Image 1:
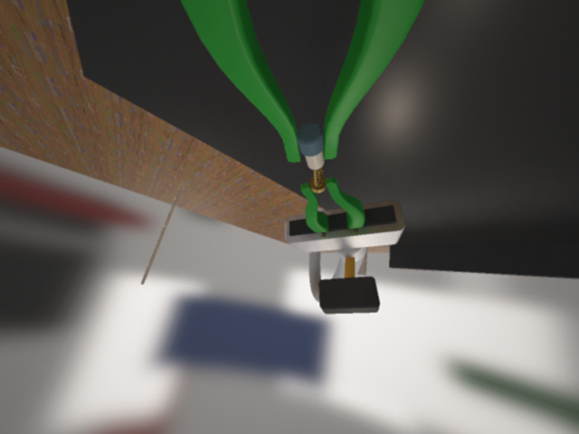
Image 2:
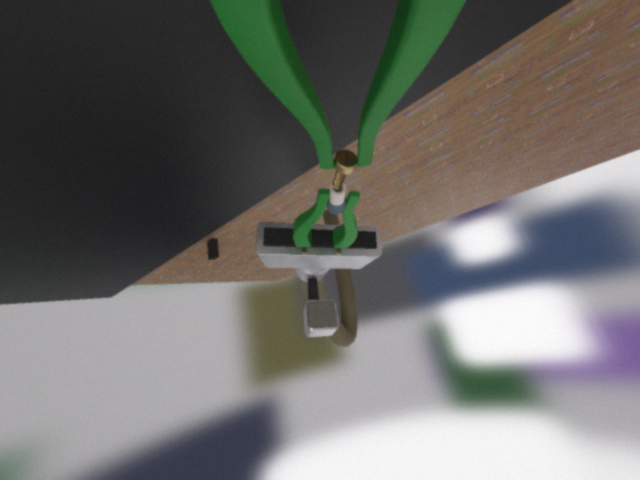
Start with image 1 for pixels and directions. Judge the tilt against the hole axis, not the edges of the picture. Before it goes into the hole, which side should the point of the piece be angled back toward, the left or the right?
It should be angled back toward the left.
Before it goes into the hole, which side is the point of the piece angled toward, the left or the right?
It's angled toward the right.
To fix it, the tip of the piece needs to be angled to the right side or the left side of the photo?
It needs to be angled to the left side.
